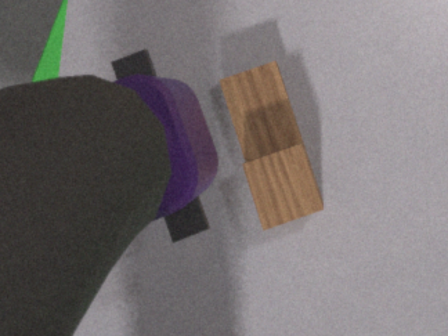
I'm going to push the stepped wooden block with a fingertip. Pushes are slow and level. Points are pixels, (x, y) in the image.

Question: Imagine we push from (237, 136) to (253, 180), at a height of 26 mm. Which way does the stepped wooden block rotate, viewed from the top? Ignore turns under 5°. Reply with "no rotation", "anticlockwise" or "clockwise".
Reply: anticlockwise
